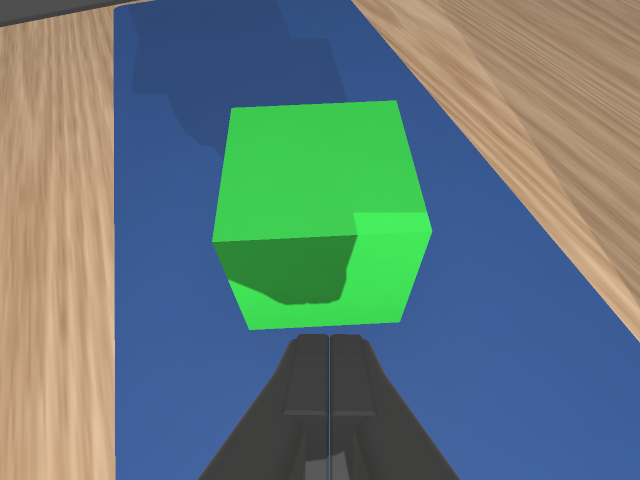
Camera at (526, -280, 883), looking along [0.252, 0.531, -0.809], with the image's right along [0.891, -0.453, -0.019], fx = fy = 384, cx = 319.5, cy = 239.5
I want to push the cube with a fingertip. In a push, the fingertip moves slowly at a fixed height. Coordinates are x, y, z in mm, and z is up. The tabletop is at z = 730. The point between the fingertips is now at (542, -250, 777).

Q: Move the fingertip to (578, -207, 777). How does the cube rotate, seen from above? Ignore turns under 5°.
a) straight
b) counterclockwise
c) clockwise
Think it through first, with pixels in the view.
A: The push goes from (329, 369) to (363, 214).
In the view, it goes mostly up.
The center of mass is at (319, 220). Projected to the push's height, it's at (318, 195).
The push's line passes right of the center of mass.
Pushing up, right of the center of mass, turns it counterclockwise.
Answer: b
